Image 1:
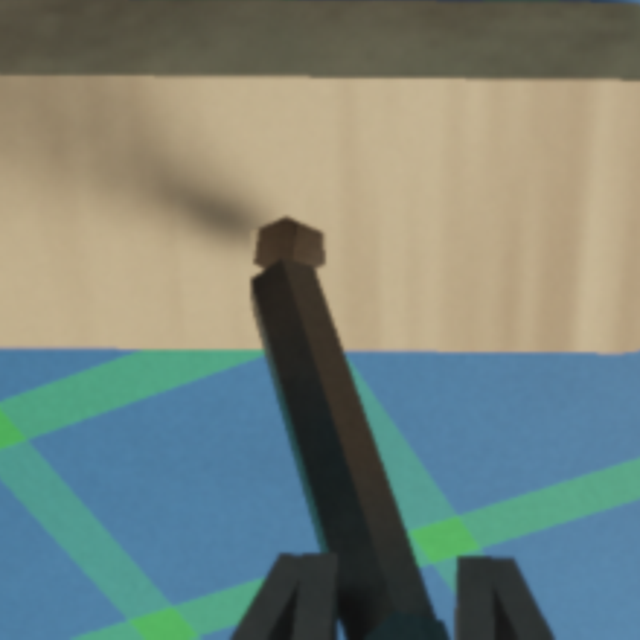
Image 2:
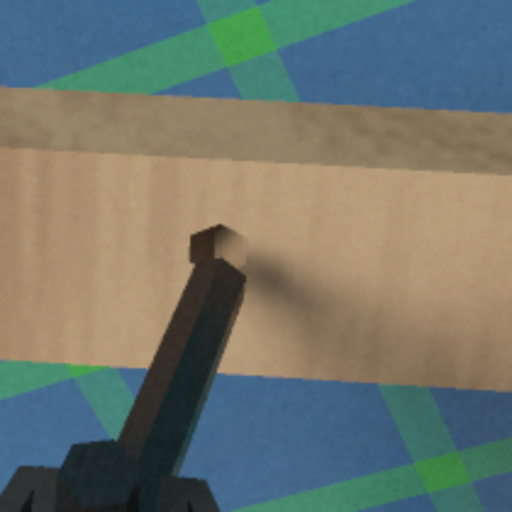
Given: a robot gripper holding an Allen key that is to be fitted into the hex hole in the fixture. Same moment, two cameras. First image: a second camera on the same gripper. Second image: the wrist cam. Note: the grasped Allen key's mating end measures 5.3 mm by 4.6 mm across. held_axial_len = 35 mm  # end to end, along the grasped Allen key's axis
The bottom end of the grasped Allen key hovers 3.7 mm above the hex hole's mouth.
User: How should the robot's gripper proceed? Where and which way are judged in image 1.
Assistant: Swing the Allen key's back end 17° to the left and 3° further from the camera, pivoting on its tip. Then guide it straight in.
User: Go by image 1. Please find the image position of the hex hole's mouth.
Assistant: (288, 248)
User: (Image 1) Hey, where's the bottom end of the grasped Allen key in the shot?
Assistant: (282, 284)
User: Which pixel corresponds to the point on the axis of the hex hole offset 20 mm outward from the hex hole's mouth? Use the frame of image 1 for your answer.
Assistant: (258, 471)
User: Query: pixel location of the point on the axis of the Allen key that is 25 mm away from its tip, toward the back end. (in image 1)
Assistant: (374, 578)
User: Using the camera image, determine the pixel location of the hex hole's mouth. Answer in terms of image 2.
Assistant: (218, 250)
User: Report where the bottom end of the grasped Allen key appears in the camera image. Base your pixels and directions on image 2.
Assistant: (220, 278)
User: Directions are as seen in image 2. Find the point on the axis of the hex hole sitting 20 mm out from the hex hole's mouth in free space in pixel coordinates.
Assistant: (227, 424)
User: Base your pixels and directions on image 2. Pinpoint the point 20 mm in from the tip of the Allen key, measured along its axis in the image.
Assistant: (150, 451)
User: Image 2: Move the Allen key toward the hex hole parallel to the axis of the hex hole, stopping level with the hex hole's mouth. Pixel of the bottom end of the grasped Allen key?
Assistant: (219, 250)
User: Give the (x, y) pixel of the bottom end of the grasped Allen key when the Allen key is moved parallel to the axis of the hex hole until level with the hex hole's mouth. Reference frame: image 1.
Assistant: (287, 248)
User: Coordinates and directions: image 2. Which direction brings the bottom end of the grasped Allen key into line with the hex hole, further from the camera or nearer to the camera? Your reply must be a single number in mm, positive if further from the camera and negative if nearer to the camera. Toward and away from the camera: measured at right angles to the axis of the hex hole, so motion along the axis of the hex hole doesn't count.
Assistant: -0.1
